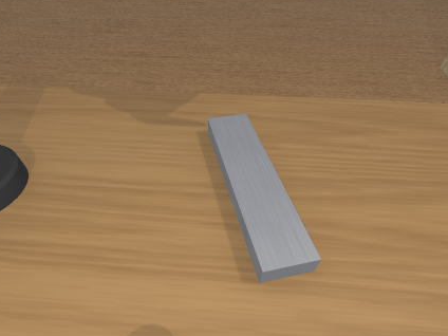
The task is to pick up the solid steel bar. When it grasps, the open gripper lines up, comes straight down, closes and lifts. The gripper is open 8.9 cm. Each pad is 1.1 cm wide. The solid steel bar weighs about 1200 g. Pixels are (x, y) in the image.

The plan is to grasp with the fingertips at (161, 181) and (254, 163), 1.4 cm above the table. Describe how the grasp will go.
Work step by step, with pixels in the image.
Way in: a finger hits the solid steel bar at (253, 157).
Answer: A finger hits the solid steel bar on the way in.
